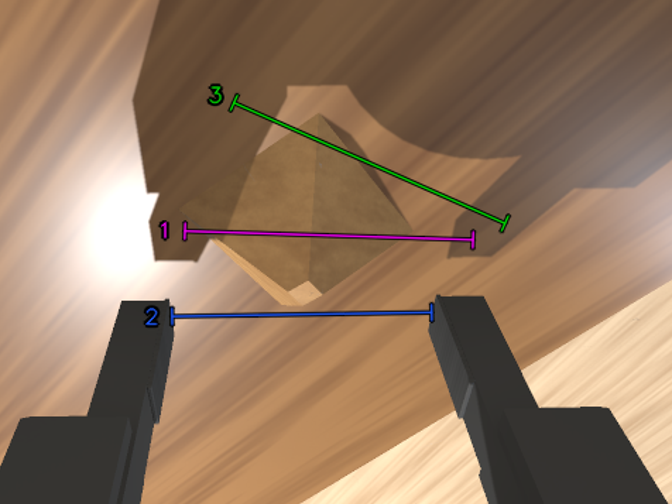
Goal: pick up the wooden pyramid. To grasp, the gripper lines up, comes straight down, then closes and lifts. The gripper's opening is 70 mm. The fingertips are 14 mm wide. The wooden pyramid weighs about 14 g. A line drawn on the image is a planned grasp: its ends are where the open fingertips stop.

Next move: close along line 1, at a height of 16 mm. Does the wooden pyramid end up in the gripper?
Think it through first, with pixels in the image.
Open fingertips: (184, 231) and (473, 239)
Way in: clear.
The fingers overlap it by 12 mm from their tips.
They meet a corner or a slope.
That's too steep for friction to hold.
Answer: No.
